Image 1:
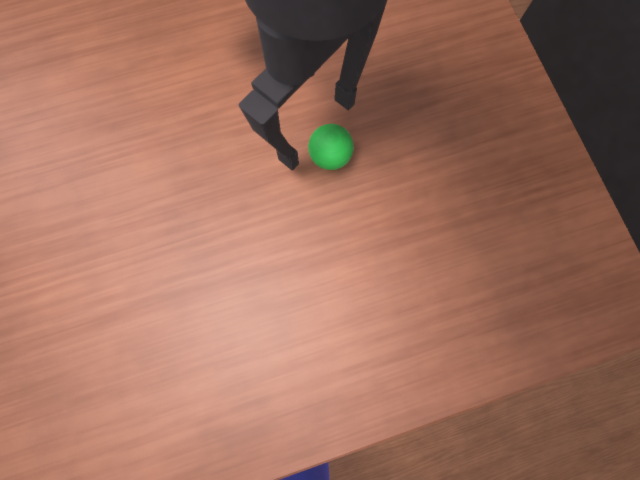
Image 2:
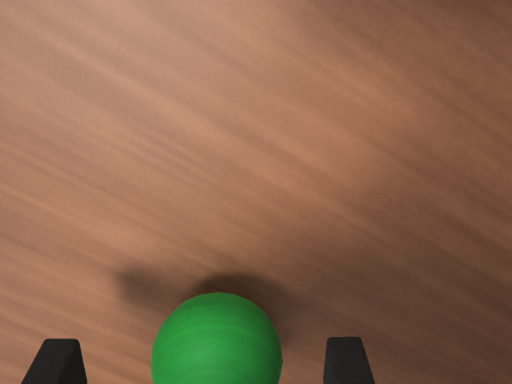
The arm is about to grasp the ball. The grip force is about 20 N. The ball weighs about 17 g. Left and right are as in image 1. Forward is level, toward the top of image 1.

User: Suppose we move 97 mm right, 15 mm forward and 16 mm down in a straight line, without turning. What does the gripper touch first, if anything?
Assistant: The ball
